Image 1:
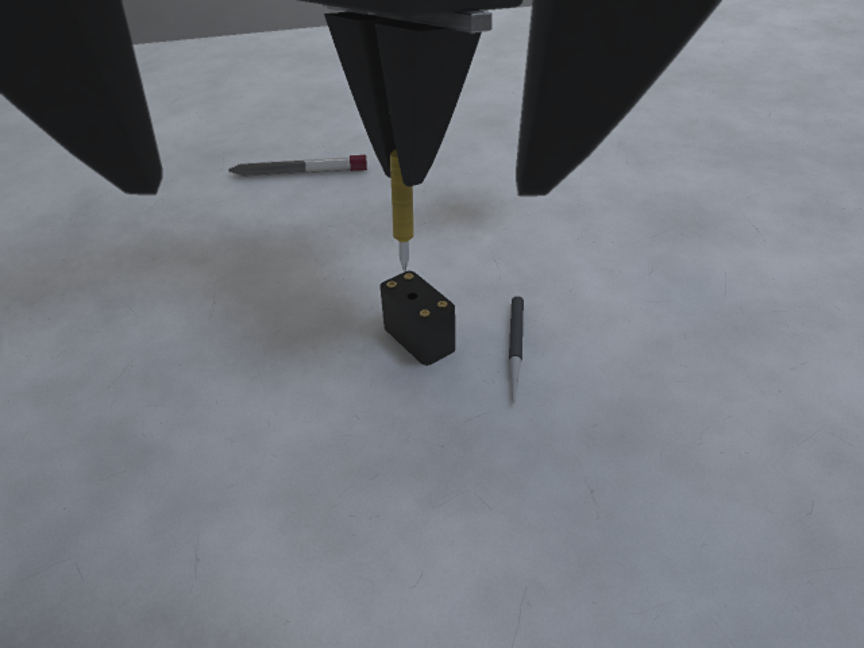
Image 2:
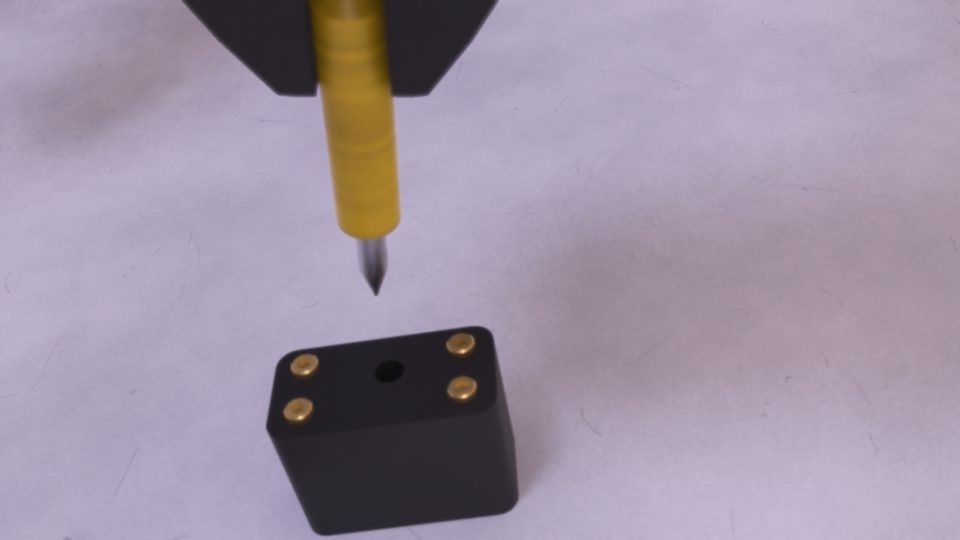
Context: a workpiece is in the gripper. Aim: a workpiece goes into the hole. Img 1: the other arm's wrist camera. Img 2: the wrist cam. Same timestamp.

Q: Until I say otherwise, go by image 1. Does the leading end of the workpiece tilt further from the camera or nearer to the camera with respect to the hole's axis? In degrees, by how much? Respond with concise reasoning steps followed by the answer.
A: Leading end at (404, 272)
30 mm back along its center line: (402, 209)
If it were straight, that would be at (400, 216)
The difference has a component of 8.4 px further from the camera
At about 1.27 px/mm, that's 8.4 / 1.27 = 6.6 mm
Its tail end leans asin(6.6 / 30) = 13° that way, so its leading end points nearer to the camera
Final answer: nearer, 13 deg
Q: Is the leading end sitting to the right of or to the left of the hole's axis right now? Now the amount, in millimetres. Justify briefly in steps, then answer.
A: Leading end at (404, 272), hole at (412, 296)
Gap along the axis ≈ 14.9 mm
Pushed straight in, it lands at (406, 297)
Its miss has a component of 5.8 px to the left
Scale that way ≈ 2.13 px/mm
Offset = 5.8 / 2.13 = 2.7 mm
Final answer: left, 2.7 mm
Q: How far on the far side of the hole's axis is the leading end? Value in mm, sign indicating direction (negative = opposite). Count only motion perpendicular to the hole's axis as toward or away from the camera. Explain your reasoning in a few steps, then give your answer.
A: Image 1: leading end at (404, 272), hole at (412, 296)
Image 2: leading end at (376, 294), hole at (389, 371)
Let g be the gap along the axis, d the offset away from image 1's camera, and s the offset to the right in image 1
s ≈ -2.7 mm
In image 1 it looks 11.2 mm out along the axis: 0.77 g + 0.63 d = 11.2
In image 2 it looks 12.3 mm out along the axis: 0.72 g - 0.51 d - 0.48 s = 12.3
Solving: g = 14.9 mm, d = -0.5 mm
Final answer: -0.5
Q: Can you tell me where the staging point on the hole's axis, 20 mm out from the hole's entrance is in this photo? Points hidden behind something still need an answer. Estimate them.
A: (409, 262)
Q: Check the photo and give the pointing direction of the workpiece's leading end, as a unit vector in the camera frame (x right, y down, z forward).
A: [0.01, 0.88, 0.48]
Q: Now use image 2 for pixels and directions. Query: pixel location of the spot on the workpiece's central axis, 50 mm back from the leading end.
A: (351, 28)
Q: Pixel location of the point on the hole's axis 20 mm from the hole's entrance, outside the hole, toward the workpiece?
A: (361, 282)
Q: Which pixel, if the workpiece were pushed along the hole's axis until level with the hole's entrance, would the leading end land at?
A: (395, 359)
